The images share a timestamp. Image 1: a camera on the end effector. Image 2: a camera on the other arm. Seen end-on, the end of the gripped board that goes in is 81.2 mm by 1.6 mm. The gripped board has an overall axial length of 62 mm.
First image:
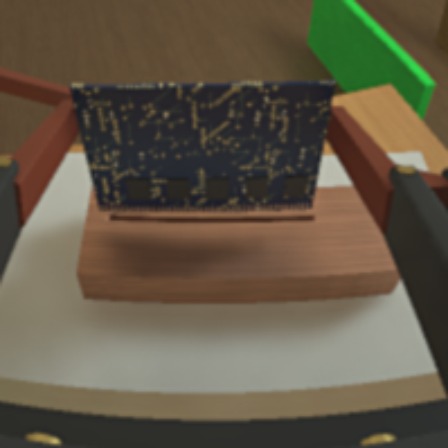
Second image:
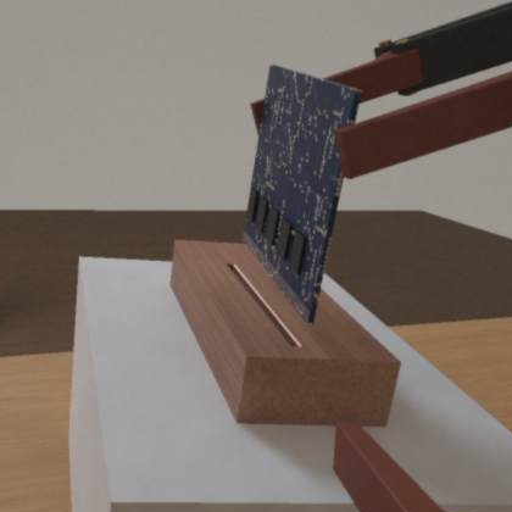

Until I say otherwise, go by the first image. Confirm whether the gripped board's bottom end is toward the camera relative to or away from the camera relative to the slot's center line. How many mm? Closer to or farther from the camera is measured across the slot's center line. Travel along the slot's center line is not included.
Toward, 2.8 mm
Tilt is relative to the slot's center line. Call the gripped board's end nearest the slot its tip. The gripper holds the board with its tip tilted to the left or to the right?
The tip is tilted to the right.
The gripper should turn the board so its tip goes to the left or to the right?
So the tip goes to the left.
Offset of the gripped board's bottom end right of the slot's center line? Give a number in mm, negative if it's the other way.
-2.8
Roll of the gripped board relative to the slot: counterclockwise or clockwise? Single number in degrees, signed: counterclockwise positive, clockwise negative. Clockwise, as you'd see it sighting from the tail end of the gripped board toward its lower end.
-1
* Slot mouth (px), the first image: [212, 219]
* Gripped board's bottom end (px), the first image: [205, 211]
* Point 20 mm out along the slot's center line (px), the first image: [214, 187]
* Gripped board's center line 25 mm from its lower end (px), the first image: [204, 168]
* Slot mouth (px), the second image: [258, 298]
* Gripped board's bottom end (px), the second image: [272, 276]
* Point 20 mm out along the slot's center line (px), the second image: [266, 240]
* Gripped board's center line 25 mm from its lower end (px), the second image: [285, 200]
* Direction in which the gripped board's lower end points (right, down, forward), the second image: [-0.10, 0.91, 0.39]
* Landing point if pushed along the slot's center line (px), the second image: [268, 301]
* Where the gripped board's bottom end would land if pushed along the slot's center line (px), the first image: [204, 225]
